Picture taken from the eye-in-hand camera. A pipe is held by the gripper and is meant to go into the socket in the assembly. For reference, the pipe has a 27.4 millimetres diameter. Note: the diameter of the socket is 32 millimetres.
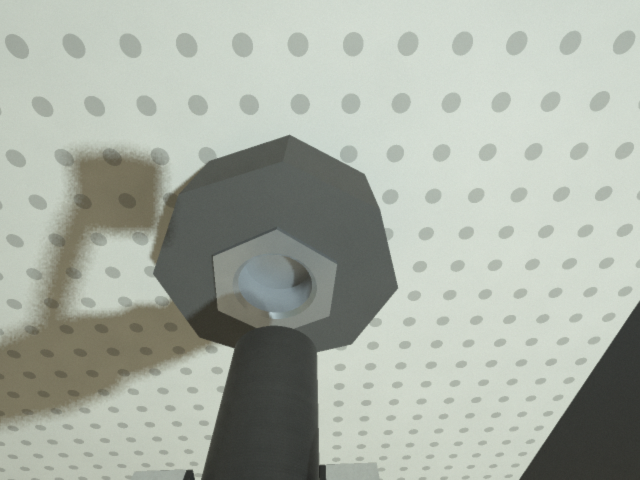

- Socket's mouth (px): (275, 288)
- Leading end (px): (276, 355)
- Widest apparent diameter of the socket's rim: 75 px
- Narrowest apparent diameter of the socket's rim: 58 px
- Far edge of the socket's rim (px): (271, 315)
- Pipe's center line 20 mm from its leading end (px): (269, 414)
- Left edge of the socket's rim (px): (237, 284)
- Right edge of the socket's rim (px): (311, 292)
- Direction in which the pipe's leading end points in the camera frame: [-0.02, -0.51, 0.86]
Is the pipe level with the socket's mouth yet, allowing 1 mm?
No
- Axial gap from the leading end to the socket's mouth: 36 mm
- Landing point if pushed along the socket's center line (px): (283, 286)
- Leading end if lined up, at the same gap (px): (264, 357)
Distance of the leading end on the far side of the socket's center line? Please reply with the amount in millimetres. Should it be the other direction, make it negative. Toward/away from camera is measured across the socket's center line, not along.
-2
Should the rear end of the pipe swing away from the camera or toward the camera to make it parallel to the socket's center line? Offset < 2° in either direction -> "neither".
neither
